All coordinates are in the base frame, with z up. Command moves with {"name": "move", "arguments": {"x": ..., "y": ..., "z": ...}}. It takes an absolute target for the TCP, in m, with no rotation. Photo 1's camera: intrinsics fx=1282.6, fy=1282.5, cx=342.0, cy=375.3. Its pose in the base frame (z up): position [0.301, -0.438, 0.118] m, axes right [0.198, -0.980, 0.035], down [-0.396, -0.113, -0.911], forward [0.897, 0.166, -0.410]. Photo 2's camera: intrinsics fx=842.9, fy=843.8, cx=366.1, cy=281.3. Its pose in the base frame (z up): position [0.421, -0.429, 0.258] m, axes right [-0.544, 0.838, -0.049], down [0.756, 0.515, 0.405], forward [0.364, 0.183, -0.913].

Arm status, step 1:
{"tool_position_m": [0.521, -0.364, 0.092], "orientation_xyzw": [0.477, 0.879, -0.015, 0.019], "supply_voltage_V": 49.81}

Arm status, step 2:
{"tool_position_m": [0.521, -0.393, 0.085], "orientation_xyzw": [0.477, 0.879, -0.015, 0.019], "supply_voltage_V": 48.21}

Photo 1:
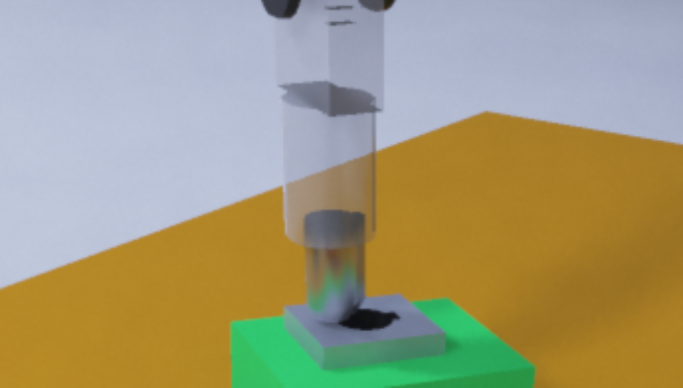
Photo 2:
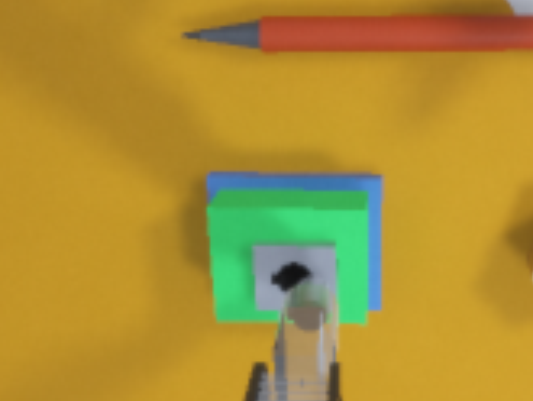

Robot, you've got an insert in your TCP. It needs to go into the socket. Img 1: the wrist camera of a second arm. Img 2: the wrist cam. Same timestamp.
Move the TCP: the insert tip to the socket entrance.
{"name": "move", "arguments": {"x": 0.522, "y": -0.399, "z": 0.084}}
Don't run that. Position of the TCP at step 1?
[0.521, -0.364, 0.092]
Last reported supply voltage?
48.21 V
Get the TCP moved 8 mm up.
{"name": "move", "arguments": {"x": 0.521, "y": -0.393, "z": 0.093}}
